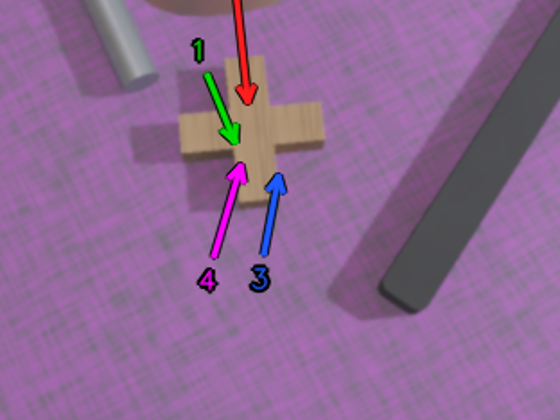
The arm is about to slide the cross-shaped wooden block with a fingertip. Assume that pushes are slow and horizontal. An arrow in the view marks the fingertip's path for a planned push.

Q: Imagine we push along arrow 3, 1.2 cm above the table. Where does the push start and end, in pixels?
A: From [263, 253] to [278, 176]

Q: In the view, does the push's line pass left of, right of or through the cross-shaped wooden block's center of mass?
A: Right of it

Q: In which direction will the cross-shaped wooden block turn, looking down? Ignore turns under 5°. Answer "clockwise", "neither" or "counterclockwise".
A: counterclockwise
